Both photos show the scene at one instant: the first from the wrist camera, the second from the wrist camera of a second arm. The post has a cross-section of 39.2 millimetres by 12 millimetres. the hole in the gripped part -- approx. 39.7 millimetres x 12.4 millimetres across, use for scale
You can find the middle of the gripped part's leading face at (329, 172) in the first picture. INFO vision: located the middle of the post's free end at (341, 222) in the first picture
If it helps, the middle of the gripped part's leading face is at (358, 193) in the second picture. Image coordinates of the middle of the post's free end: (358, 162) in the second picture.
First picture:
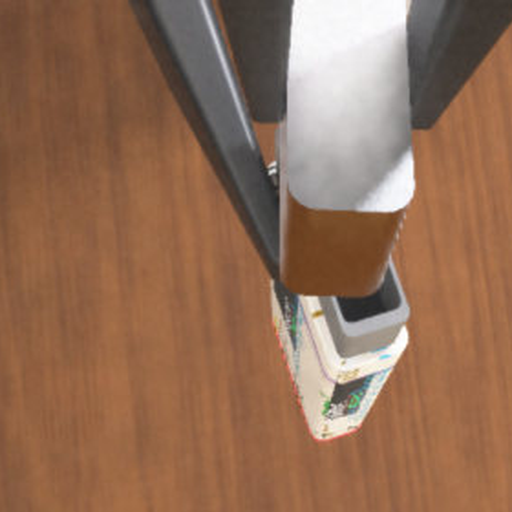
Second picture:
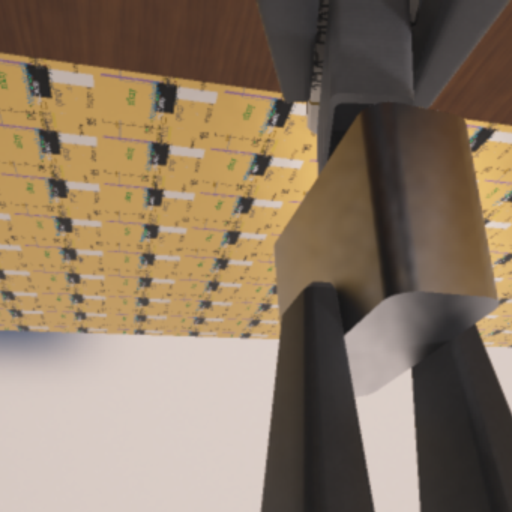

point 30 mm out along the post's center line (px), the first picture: (356, 139)
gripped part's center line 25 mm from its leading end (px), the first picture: (346, 71)
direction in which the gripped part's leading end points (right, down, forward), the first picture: [-0.11, 0.25, 0.96]
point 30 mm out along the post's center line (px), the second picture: (362, 336)
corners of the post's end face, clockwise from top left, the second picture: (331, 92), (415, 96), (378, 212), (316, 210)
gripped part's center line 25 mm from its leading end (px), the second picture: (376, 343)
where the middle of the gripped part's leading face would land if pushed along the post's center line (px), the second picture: (357, 145)
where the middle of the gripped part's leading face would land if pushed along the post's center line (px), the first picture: (327, 193)
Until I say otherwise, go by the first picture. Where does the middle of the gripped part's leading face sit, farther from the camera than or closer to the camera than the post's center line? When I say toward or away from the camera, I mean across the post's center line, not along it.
farther
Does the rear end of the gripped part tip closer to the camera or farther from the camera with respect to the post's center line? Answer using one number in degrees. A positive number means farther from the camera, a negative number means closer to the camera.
7
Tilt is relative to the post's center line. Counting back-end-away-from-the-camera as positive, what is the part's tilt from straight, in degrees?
7 degrees
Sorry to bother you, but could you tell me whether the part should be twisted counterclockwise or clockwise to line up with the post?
Counterclockwise
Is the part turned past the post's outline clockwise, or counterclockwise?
clockwise
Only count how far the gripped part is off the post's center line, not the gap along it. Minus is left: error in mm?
-3.2 mm
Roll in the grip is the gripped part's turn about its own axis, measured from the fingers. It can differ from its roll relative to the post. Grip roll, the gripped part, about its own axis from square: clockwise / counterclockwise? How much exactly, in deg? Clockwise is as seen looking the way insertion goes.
0 degrees
